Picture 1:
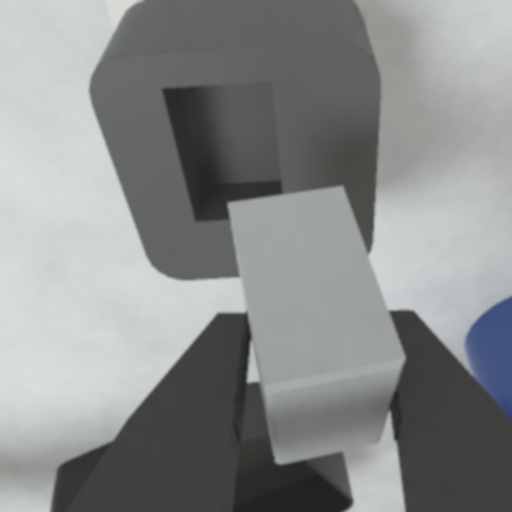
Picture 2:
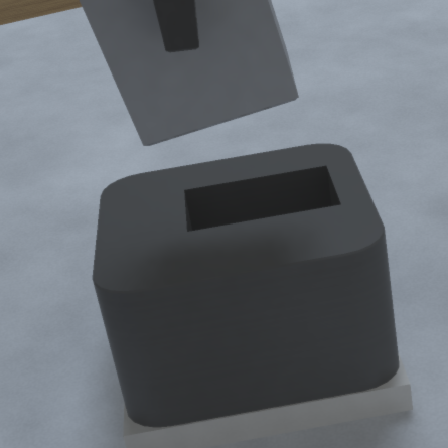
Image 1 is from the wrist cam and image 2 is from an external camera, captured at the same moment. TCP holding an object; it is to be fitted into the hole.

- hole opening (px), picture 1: (229, 158)
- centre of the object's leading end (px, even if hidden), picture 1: (287, 250)
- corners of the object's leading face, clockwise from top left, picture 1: (233, 202), (336, 187), (330, 287), (248, 301)
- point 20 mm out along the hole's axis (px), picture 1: (225, 198)
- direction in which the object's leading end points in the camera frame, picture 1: [-0.23, -0.83, 0.51]
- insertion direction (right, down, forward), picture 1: [-0.06, -0.75, 0.65]
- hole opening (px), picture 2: (259, 197)
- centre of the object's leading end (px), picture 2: (218, 99)
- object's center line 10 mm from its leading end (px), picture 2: (205, 65)
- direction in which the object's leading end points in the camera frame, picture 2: [0.27, 0.73, 0.63]
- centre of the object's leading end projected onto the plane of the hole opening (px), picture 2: (241, 224)
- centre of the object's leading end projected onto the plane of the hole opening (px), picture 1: (285, 175)

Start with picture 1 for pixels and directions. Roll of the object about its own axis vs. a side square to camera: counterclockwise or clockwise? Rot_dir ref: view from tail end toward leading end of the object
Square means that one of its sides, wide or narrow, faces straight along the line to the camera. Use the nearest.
clockwise

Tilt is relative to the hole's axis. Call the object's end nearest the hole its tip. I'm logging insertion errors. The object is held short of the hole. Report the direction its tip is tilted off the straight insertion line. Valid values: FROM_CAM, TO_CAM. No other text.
TO_CAM

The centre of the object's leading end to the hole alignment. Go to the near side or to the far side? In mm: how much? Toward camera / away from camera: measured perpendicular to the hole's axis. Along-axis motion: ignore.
4 mm to the near side

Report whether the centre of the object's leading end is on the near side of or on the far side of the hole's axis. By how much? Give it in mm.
4 mm to the far side

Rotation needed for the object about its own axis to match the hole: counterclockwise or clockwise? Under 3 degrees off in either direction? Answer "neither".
neither

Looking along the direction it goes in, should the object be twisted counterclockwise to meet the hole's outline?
Yes.

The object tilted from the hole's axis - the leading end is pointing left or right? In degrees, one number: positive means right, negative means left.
-11

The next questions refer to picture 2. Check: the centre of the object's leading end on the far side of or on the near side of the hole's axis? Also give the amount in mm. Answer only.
16 mm to the near side

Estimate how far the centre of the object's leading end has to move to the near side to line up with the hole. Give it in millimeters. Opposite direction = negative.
-16
